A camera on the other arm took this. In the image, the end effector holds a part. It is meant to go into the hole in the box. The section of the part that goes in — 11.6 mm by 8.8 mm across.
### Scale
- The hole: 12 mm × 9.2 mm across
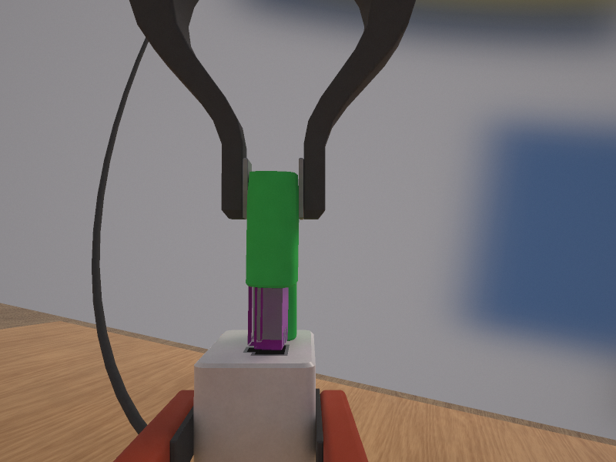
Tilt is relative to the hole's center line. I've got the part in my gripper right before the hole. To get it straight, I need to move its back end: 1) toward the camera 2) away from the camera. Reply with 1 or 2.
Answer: 2
